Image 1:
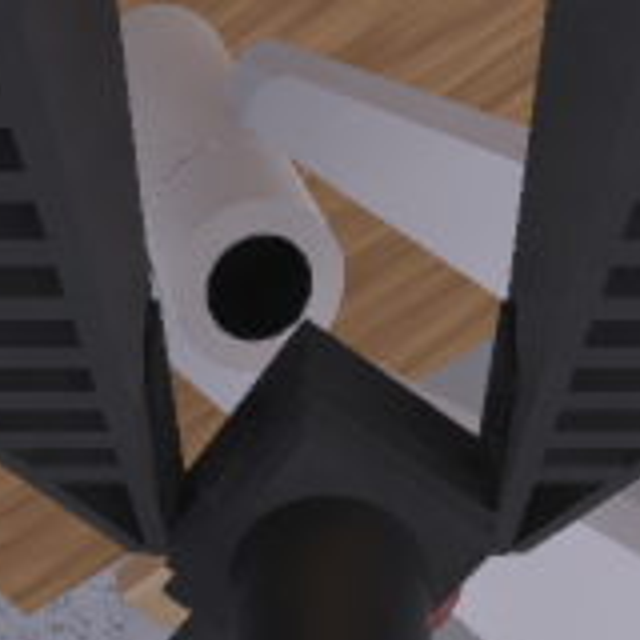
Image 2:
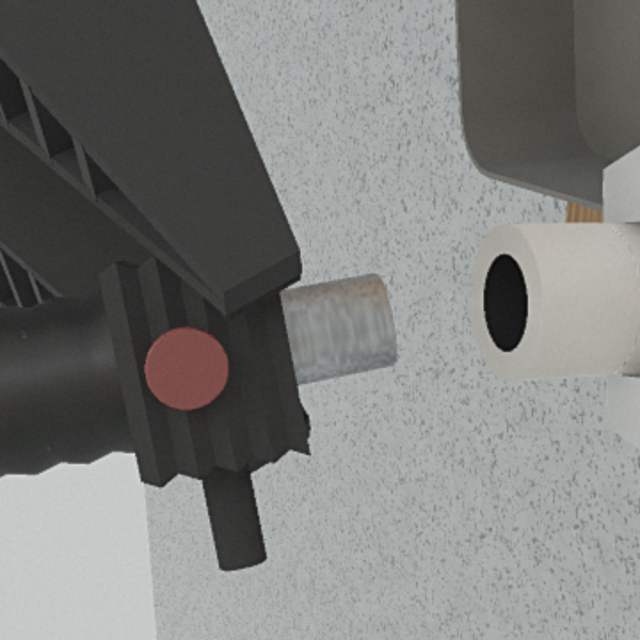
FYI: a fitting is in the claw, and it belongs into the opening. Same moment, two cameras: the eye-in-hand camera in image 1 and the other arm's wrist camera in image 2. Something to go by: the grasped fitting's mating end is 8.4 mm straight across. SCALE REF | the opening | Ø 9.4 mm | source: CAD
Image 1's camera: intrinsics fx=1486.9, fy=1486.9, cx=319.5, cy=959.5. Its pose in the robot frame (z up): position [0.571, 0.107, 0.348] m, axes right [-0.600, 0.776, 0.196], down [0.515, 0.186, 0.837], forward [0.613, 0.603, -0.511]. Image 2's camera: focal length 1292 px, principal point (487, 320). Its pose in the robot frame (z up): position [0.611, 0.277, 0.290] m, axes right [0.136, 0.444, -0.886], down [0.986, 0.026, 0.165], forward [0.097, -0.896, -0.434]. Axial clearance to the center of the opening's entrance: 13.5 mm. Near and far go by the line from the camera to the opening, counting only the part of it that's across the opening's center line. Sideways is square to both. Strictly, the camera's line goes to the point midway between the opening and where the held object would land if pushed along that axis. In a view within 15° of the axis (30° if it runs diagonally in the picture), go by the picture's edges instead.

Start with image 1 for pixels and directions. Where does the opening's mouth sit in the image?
(259, 289)
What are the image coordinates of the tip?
(327, 401)
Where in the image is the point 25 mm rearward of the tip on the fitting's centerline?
(328, 600)
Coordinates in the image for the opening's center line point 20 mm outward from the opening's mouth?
(323, 418)
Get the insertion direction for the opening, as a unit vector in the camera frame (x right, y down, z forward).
[-0.27, -0.76, 0.59]
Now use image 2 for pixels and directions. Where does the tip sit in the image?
(386, 318)
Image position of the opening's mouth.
(505, 302)
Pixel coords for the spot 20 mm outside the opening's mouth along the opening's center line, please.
(302, 309)
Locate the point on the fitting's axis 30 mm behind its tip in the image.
(33, 388)
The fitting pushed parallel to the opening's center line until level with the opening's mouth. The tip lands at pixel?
(522, 313)
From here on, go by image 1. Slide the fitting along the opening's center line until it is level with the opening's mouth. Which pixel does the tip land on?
(285, 316)
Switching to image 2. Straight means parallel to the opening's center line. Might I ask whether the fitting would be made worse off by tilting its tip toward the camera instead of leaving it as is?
Yes
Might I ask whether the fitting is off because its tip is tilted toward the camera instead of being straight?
Yes
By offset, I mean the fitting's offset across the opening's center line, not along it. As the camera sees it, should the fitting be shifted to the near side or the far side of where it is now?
the far side
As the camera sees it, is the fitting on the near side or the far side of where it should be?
the near side
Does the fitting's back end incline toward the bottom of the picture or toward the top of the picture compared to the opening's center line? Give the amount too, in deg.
Down, 9°
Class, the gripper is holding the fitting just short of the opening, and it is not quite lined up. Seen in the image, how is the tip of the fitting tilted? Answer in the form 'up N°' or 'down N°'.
up 9°
